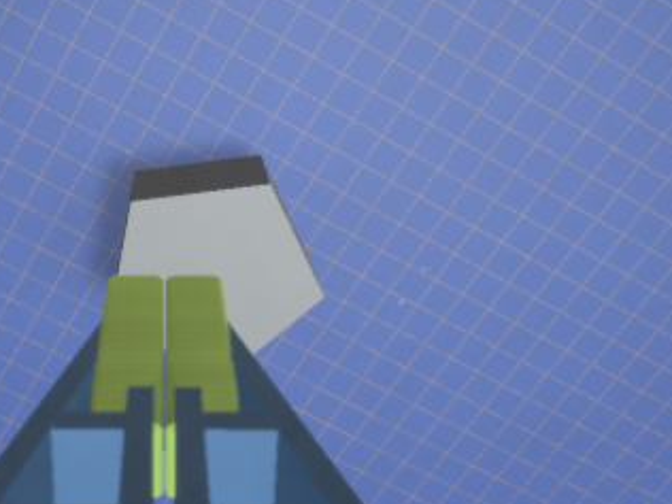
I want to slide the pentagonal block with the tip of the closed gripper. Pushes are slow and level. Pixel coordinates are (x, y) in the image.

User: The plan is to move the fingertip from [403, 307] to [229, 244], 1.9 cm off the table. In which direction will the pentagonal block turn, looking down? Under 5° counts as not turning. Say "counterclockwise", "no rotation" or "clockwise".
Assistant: counterclockwise
